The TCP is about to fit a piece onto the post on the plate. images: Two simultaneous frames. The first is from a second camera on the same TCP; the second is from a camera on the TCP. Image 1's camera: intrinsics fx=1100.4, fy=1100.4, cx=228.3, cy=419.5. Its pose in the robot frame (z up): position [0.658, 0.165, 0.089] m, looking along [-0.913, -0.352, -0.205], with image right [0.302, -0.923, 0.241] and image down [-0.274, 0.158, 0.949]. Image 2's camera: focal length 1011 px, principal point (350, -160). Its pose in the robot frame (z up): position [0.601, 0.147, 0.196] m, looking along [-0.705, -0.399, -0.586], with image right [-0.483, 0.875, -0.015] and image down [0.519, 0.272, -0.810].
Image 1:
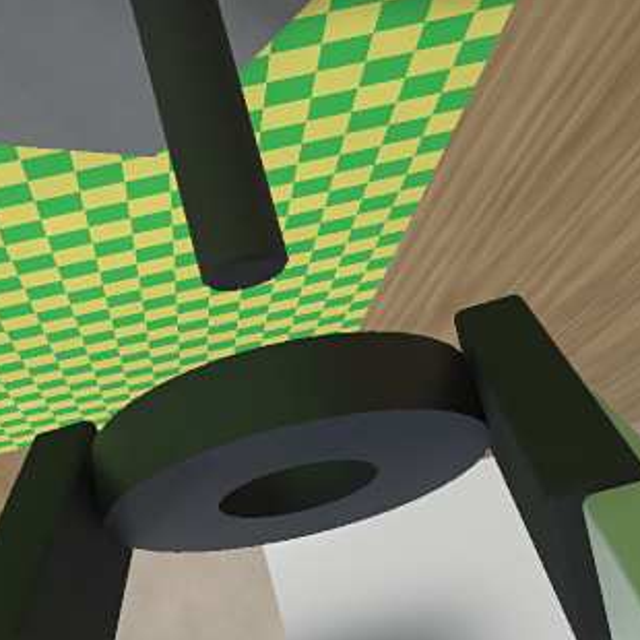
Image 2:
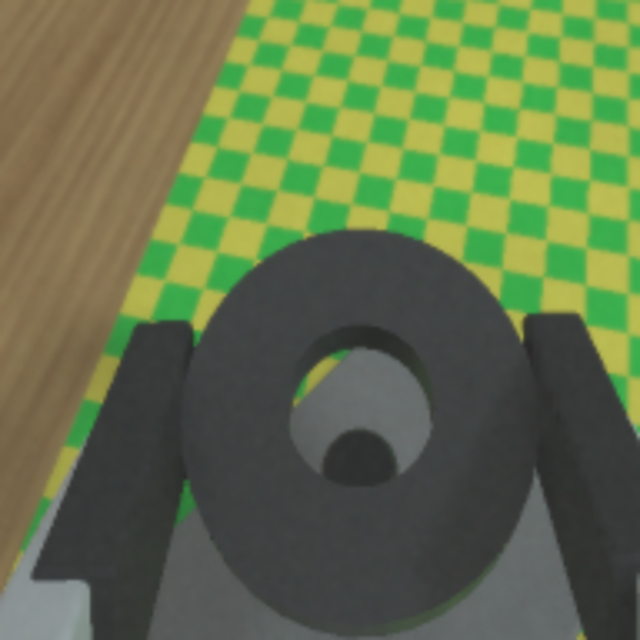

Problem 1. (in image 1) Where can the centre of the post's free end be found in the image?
(246, 276)
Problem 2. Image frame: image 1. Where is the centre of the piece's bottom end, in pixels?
(280, 419)
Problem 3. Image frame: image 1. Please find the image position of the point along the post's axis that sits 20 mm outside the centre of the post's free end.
(290, 442)
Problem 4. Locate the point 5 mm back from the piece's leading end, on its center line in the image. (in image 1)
(291, 462)
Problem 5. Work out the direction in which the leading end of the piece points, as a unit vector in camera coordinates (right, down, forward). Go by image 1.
[-0.21, -0.91, 0.35]
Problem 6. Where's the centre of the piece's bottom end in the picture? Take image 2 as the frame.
(360, 423)
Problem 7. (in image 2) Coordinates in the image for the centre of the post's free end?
(359, 466)
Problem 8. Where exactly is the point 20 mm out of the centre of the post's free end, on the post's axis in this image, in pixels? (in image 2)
(358, 394)
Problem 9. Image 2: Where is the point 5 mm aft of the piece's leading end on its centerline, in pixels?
(360, 410)
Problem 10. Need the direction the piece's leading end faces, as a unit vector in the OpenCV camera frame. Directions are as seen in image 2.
[0.01, 0.71, 0.70]
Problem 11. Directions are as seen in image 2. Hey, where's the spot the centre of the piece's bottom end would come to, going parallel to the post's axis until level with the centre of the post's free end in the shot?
(361, 486)
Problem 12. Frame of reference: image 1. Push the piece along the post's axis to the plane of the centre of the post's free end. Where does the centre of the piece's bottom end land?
(241, 270)
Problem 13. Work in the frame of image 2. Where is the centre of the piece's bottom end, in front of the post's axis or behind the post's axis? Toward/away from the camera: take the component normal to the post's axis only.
In front
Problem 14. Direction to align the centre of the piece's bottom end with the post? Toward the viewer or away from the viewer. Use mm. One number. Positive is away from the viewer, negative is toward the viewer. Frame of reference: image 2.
2.5
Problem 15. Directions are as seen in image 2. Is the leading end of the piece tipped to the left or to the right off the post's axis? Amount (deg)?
0°
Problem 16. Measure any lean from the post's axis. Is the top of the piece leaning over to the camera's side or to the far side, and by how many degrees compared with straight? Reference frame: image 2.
To the camera's side, 9 degrees.
